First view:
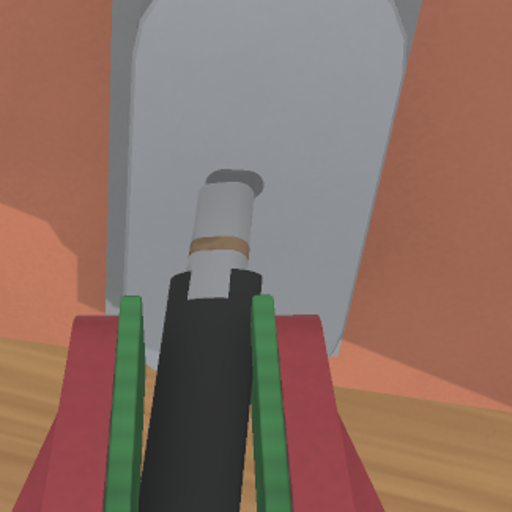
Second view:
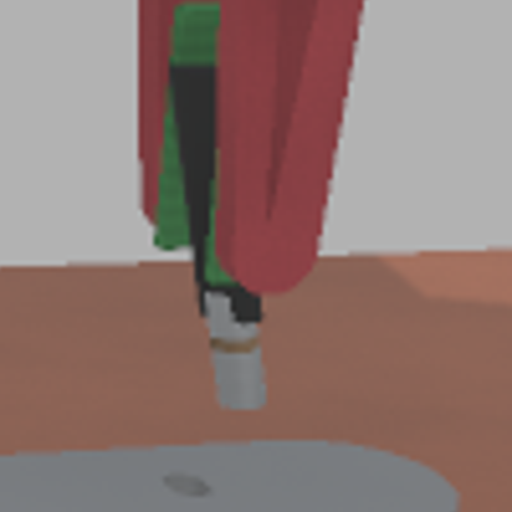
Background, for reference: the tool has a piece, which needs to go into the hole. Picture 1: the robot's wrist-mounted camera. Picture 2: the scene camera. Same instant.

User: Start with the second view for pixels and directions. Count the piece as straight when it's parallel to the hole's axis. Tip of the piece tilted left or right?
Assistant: Right

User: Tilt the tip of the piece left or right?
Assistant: Left

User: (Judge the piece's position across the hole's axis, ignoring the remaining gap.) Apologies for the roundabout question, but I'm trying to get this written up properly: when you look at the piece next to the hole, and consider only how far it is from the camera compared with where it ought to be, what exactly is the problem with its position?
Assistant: It's too far from the camera

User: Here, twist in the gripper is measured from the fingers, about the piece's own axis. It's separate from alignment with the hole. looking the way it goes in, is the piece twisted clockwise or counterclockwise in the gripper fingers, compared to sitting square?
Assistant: counterclockwise

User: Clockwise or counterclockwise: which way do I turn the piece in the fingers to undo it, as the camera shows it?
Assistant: clockwise

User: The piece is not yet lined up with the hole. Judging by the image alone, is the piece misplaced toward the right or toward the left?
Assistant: Toward the right

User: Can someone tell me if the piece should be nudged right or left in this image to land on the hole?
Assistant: It should be nudged left.

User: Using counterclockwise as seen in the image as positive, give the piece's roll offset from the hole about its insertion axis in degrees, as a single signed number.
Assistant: 20

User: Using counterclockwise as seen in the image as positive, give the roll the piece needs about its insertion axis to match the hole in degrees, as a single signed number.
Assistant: -20
